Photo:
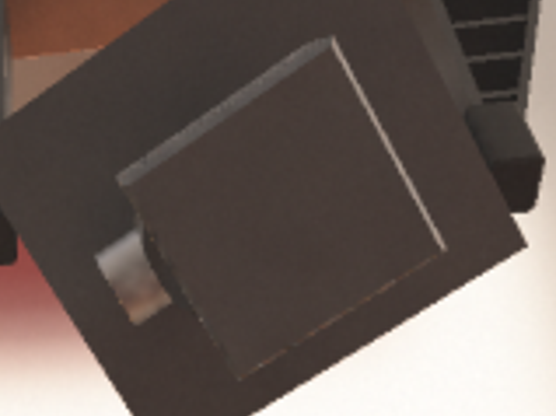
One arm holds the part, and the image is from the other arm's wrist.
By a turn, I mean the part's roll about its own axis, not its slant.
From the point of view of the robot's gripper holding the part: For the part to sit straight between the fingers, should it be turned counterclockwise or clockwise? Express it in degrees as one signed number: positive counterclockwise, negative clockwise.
+28
